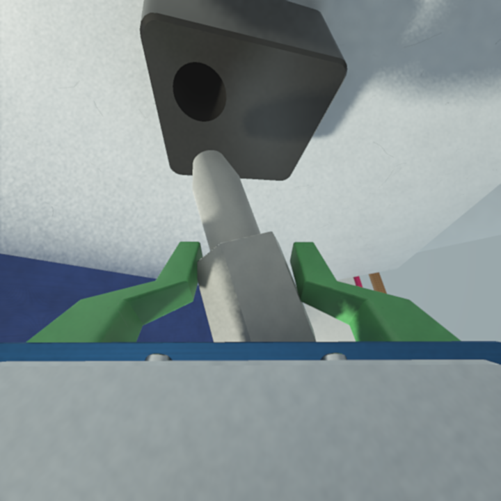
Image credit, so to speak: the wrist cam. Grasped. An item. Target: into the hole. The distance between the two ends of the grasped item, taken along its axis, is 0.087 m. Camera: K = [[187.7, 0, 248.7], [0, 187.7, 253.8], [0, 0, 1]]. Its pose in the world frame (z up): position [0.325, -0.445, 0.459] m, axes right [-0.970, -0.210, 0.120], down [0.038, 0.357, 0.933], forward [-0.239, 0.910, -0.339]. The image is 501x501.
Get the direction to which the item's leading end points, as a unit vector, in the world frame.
[0.22, -0.03, -0.98]
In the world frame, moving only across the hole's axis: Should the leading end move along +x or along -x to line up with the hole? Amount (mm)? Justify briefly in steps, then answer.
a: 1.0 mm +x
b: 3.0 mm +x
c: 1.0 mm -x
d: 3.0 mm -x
Move right ≈ -2.2 mm, along [-1.00, -0.05, 0.00]
Move to the far side ≈ -15.7 mm, along [-0.05, 1.00, 0.00]
x: -2.2 × -1.0 + -15.7 × -0.05 = 3.0 mm
=> b
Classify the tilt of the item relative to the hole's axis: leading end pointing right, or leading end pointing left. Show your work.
Leading end at [209, 163]
50 mm back along its center line: [240, 257]
If it were straight, that would be at [215, 260]
The difference has a component of 26.1 px right
At about 2.44 px/mm, that's 26.1 / 2.44 = 10.7 mm
Its rear end leans asin(10.7 / 50) = 12° that way, so its leading end points left
=> left
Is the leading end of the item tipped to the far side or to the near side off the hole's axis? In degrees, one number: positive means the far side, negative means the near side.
-3
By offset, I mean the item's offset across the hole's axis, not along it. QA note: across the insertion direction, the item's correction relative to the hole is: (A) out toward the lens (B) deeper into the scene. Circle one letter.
A
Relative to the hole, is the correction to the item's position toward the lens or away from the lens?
Toward the lens
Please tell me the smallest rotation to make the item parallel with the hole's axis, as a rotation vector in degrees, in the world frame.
[2, 12, 0]
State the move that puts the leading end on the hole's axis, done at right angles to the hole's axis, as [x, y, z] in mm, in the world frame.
[3.0, -15.5, 0.0]
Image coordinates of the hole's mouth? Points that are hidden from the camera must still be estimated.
[200, 95]
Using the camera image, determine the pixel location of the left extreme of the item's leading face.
[193, 165]
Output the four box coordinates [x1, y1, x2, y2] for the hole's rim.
[172, 61, 226, 121]
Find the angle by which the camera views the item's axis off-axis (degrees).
48
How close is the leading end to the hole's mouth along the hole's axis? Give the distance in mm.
23.6 mm
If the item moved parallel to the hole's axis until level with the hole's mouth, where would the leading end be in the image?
[207, 129]
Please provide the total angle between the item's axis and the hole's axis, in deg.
13
